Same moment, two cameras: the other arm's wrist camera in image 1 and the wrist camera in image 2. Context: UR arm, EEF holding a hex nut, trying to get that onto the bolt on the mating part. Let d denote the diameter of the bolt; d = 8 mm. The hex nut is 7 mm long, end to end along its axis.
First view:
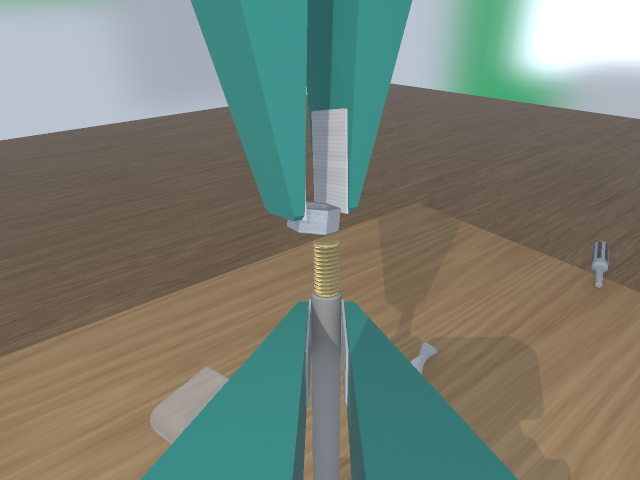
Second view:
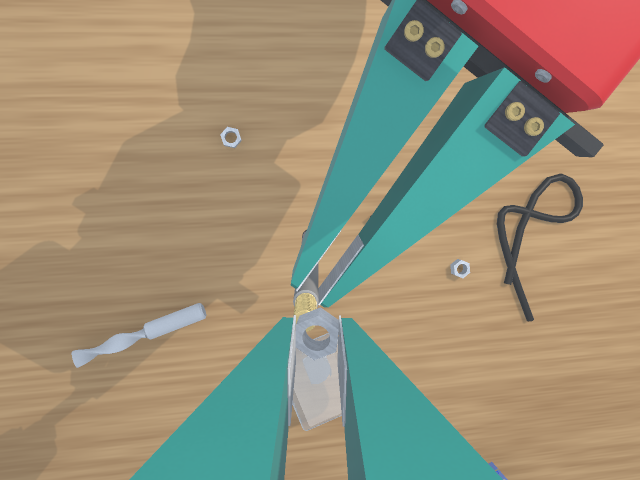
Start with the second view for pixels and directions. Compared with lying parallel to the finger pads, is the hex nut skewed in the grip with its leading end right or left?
right

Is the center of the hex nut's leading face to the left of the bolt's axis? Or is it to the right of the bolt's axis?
right

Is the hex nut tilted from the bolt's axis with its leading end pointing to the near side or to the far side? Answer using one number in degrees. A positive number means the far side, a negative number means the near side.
+1
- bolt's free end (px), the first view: [326, 241]
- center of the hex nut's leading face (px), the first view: [312, 229]
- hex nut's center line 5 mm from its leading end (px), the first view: [314, 211]
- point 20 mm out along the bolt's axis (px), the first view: [326, 173]
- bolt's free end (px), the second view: [304, 321]
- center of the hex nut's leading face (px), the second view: [318, 328]
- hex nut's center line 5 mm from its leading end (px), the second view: [316, 335]
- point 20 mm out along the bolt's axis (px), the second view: [302, 351]
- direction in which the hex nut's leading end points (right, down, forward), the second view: [0.10, -0.23, 0.97]
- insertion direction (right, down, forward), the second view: [-0.01, -0.24, 0.97]
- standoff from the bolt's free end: 0.46 cm
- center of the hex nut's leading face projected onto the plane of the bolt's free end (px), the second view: [318, 322]
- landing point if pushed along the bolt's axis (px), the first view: [312, 244]
